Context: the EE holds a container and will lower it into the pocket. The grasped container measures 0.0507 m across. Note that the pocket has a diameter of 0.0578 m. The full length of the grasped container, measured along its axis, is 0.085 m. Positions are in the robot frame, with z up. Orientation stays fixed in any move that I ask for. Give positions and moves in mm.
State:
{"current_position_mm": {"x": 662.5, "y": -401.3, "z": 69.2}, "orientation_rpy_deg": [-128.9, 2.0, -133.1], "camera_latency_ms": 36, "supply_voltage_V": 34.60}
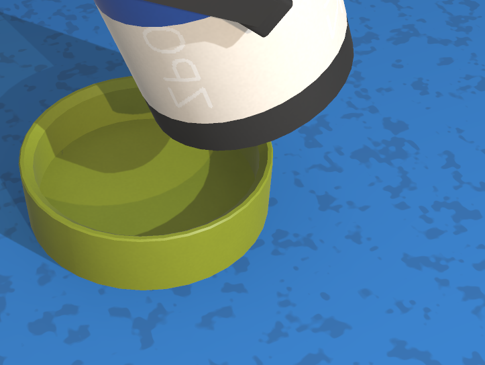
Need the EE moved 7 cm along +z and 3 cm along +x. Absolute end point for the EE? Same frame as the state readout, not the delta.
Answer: {"x": 692.5, "y": -401.3, "z": 139.2}
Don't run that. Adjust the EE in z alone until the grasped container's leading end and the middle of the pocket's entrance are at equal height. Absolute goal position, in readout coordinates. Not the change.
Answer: {"x": 662.5, "y": -401.3, "z": 53.4}
